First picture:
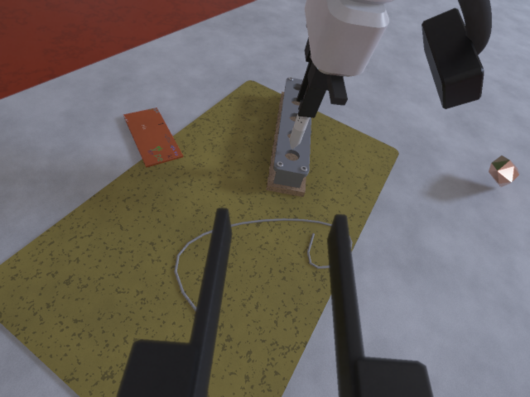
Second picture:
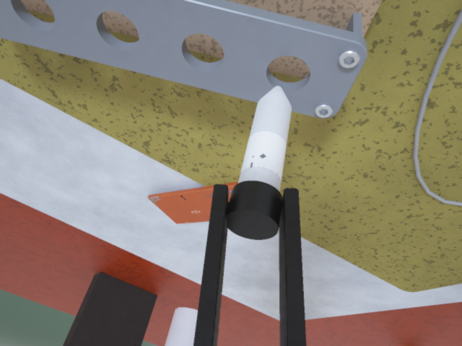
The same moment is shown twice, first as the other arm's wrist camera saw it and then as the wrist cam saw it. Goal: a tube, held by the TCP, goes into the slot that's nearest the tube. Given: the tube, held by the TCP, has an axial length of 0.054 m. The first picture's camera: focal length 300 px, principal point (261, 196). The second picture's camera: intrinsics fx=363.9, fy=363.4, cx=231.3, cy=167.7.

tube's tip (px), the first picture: (292, 148)
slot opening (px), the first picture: (292, 155)
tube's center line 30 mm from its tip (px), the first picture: (300, 123)
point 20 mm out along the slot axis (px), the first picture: (296, 139)
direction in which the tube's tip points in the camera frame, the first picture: [-0.17, 0.60, 0.78]
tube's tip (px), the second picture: (277, 89)
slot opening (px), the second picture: (288, 74)
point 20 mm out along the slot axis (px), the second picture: (280, 114)
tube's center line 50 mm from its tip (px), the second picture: (253, 213)
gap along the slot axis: 7 mm
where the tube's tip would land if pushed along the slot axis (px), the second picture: (280, 76)
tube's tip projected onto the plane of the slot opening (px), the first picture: (290, 153)
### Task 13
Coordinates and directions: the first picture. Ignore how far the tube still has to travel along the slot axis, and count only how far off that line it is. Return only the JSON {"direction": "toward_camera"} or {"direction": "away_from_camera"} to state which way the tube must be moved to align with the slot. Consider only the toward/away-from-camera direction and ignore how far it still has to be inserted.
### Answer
{"direction": "toward_camera"}
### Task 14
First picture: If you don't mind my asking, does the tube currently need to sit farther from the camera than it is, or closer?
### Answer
closer
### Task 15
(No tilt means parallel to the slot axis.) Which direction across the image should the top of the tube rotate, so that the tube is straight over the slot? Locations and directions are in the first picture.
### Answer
Left
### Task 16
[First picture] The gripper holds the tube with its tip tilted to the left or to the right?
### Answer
The tip is tilted to the left.
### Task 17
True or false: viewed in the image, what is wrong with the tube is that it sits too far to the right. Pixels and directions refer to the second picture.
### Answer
False
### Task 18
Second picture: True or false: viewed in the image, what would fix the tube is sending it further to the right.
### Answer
True
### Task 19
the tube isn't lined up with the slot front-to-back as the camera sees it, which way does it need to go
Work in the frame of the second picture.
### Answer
forward, toward the camera
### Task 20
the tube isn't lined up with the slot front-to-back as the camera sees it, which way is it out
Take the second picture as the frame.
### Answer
back, away from the camera
